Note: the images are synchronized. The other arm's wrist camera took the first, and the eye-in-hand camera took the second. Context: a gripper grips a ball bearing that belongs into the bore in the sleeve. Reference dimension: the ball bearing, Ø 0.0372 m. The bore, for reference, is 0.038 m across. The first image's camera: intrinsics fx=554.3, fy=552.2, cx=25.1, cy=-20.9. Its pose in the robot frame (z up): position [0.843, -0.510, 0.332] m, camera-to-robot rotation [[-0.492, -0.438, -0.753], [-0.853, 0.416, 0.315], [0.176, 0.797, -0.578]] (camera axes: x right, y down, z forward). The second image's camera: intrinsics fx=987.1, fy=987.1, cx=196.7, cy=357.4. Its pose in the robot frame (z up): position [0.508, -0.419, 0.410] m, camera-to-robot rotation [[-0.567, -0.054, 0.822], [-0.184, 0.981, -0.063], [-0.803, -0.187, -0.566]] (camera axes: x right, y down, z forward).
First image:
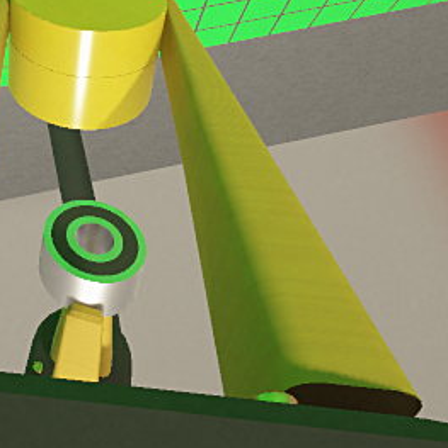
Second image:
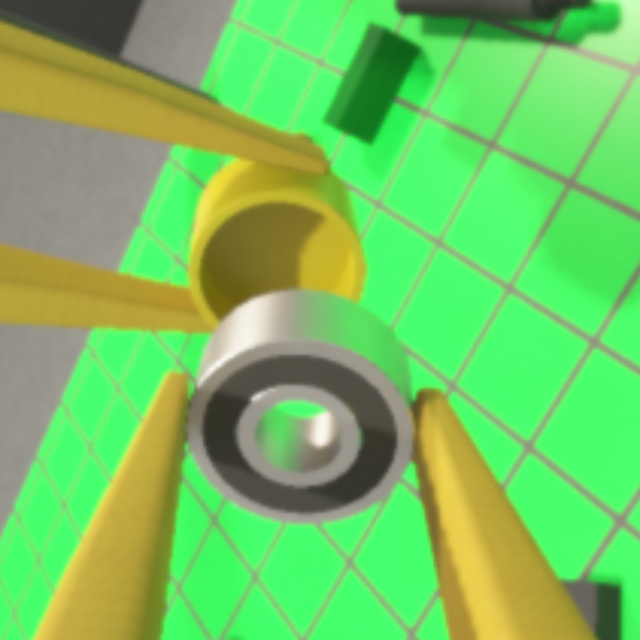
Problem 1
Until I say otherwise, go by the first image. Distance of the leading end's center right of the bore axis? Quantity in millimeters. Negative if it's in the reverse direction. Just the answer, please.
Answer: 11.9
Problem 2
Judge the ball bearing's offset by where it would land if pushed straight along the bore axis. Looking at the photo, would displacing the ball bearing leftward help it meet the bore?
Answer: Yes
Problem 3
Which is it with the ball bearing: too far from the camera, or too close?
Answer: Too far from the camera, 2.6 mm.
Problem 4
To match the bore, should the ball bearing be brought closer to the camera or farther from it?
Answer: Closer
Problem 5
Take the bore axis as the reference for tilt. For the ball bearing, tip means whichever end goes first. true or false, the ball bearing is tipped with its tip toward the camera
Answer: false
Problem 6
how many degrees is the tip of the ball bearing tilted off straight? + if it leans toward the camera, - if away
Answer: -5°
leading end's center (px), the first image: (94, 238)
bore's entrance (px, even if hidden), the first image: (78, 81)
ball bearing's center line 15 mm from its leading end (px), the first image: (88, 268)
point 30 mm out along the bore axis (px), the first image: (70, 155)
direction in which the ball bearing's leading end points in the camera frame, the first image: [0.10, -0.92, -0.37]
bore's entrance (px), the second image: (276, 275)
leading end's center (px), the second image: (304, 383)
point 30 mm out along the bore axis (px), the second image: (277, 334)
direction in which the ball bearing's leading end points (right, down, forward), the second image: [0.15, -0.51, 0.84]
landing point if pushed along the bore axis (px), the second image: (295, 231)
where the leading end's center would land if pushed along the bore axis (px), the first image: (118, 82)
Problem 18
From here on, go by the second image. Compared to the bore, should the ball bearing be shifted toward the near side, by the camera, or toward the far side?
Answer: Toward the far side, 11.2 mm.
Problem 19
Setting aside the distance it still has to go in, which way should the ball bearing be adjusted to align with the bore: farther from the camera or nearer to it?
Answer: Farther
